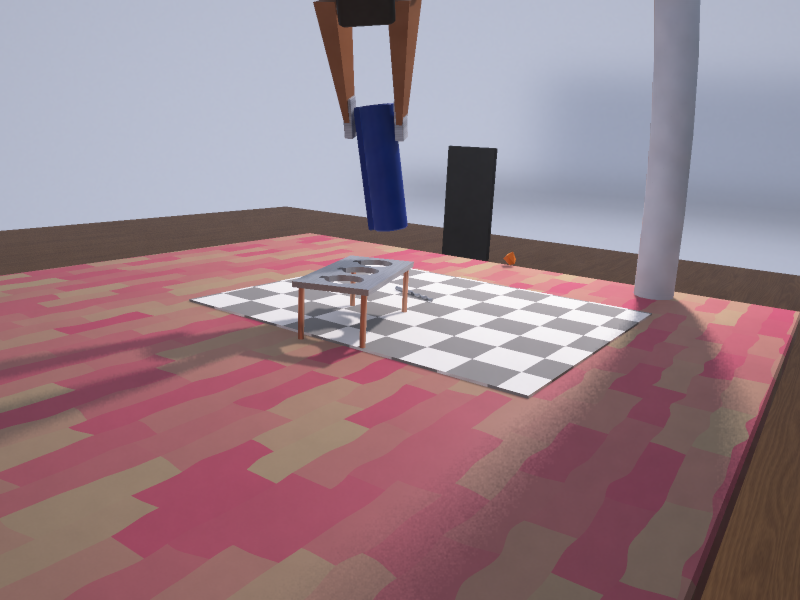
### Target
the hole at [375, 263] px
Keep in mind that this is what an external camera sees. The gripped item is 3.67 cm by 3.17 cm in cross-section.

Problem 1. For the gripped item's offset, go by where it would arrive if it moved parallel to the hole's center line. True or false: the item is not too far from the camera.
False
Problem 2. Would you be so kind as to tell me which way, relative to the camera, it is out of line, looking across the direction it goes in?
Away from the camera
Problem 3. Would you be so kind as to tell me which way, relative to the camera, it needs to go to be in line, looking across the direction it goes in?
Toward the camera
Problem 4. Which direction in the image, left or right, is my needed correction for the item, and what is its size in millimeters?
Left, 13.5 mm
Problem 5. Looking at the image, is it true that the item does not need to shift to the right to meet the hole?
Yes
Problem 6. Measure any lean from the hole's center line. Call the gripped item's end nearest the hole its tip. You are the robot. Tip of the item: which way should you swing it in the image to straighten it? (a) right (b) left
b
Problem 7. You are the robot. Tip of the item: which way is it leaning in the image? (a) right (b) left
a
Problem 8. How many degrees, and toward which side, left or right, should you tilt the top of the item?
9 degrees, right
